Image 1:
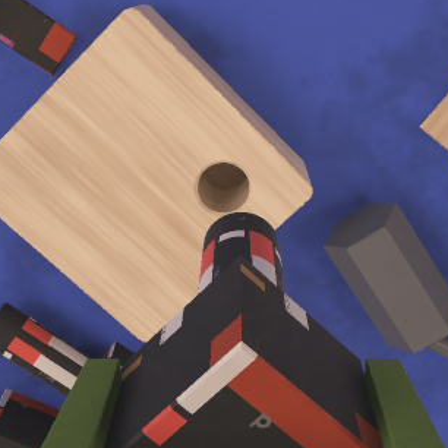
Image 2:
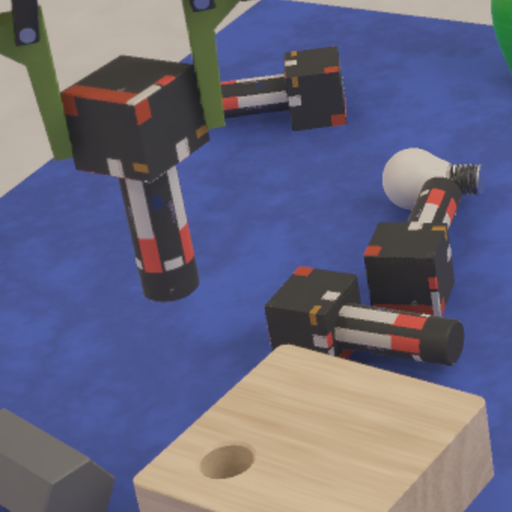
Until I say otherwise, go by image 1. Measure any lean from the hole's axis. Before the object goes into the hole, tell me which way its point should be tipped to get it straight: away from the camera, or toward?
Away
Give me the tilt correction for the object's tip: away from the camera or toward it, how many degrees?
Away from the camera, 2.8°
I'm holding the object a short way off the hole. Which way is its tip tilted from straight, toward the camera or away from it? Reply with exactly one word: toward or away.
toward
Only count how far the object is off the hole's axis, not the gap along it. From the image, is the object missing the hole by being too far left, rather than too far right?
No
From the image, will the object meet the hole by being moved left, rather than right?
Yes
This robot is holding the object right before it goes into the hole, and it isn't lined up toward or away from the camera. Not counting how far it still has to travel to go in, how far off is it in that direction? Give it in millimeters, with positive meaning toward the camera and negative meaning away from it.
+10 mm
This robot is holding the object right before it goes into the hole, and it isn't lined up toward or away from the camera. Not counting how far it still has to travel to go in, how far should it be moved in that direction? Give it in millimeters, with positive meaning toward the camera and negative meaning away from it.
-10 mm
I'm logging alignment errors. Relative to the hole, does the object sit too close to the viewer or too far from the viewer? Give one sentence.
It sits too close to the viewer.
